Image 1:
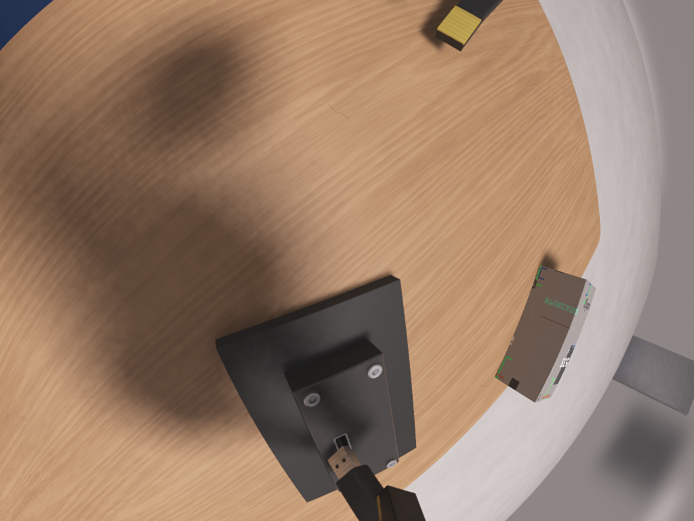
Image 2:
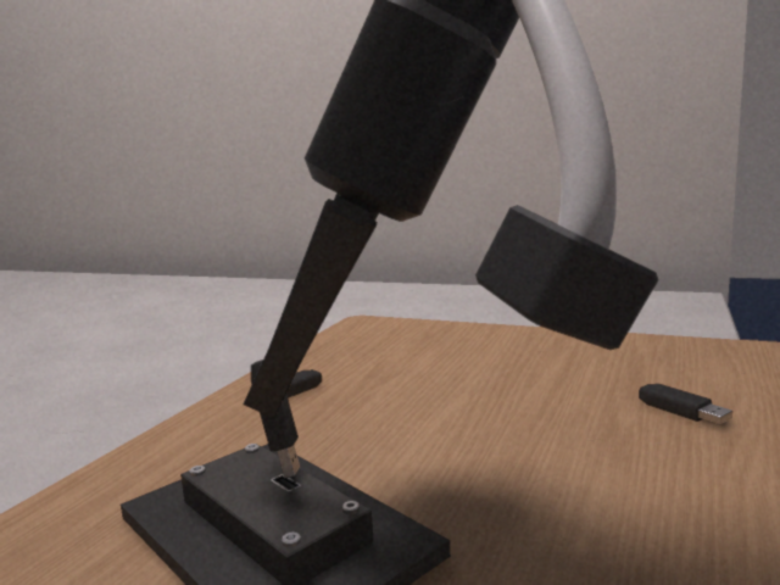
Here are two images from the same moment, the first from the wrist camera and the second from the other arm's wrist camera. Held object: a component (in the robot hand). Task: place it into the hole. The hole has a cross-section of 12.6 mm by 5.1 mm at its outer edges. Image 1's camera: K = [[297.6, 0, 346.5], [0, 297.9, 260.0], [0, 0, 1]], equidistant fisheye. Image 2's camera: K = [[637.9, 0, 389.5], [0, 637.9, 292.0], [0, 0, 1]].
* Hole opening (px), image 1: (342, 444)
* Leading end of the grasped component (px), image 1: (338, 452)
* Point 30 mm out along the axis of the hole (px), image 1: (375, 493)
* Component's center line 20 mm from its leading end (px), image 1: (360, 488)
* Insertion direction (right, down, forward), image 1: [-0.42, -0.22, 0.88]
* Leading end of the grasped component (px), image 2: (292, 472)
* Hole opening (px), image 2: (285, 482)
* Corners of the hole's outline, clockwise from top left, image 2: (272, 479), (282, 475), (299, 485), (289, 490)
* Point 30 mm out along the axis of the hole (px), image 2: (278, 415)
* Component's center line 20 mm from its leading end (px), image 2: (279, 426)
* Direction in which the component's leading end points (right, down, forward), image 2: [0.26, 0.97, 0.04]
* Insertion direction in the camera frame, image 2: [0.06, 0.97, 0.23]
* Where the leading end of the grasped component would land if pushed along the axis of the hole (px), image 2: (293, 478)
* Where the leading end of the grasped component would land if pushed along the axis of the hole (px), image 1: (335, 448)

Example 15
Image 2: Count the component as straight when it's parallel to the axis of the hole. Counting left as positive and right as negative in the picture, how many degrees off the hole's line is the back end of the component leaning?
9°

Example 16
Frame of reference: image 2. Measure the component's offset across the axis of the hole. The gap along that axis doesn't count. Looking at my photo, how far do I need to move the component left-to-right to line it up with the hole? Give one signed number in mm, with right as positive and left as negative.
-3 mm

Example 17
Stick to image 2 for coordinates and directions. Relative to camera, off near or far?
Far

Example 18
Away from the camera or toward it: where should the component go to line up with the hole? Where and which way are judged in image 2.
Toward it

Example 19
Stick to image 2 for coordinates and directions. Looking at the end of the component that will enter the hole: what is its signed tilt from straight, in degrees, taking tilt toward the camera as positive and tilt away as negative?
13°

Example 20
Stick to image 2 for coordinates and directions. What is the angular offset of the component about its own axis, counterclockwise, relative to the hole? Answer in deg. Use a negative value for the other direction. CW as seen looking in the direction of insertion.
-43
